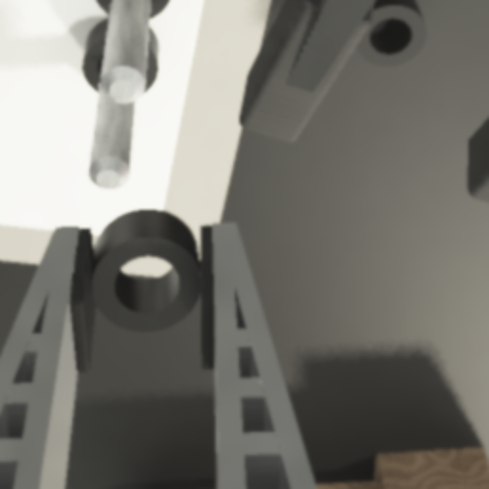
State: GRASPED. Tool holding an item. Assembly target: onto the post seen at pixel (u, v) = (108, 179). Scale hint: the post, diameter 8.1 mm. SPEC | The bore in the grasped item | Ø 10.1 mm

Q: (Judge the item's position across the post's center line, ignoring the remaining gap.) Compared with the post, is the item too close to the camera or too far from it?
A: Too close

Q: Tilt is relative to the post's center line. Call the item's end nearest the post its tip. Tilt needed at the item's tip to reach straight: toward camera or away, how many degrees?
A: Toward, 12°

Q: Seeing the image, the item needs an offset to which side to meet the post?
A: The left

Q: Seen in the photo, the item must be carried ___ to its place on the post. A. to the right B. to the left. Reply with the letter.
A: B

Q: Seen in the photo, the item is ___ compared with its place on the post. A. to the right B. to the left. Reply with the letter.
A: A
